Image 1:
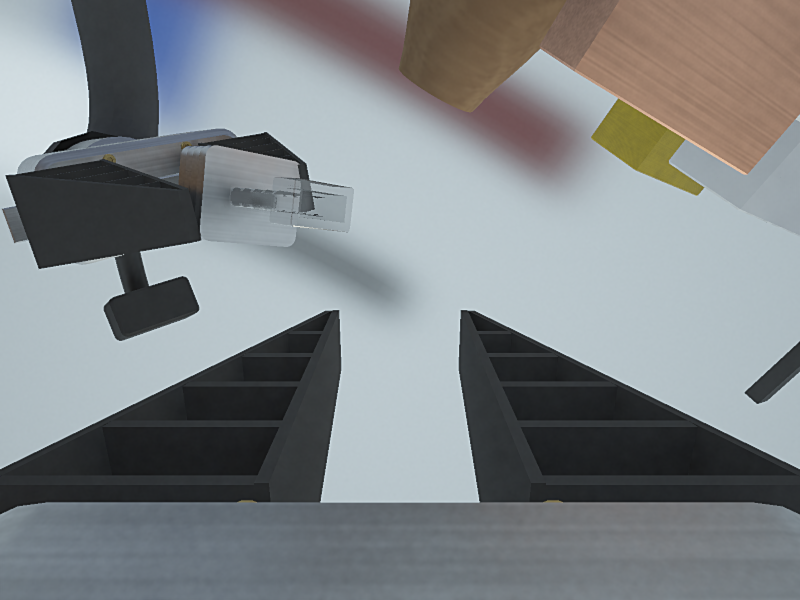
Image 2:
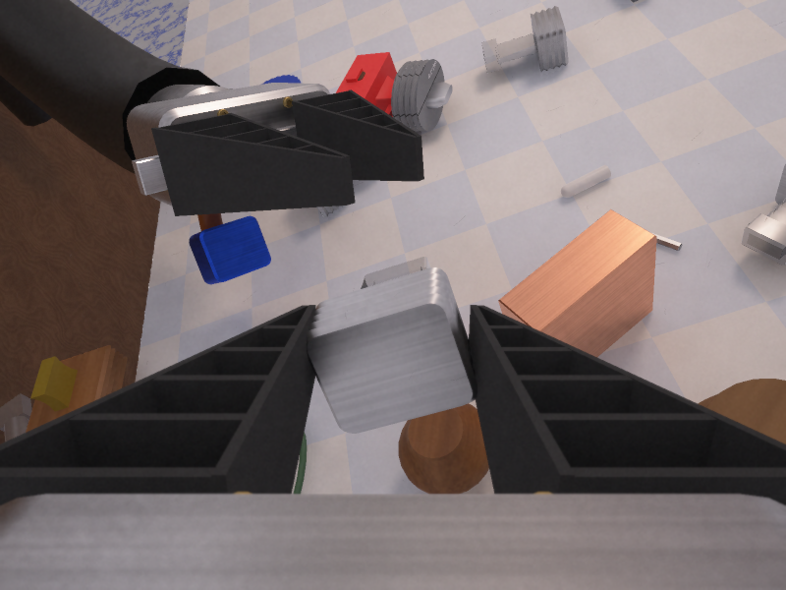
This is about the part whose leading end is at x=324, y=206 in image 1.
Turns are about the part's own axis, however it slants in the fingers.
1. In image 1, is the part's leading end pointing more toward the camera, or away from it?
toward
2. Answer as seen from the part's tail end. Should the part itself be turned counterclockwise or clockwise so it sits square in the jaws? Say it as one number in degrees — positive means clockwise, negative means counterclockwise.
19
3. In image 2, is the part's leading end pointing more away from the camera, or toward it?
away
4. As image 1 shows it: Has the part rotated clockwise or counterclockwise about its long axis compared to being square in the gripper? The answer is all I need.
clockwise
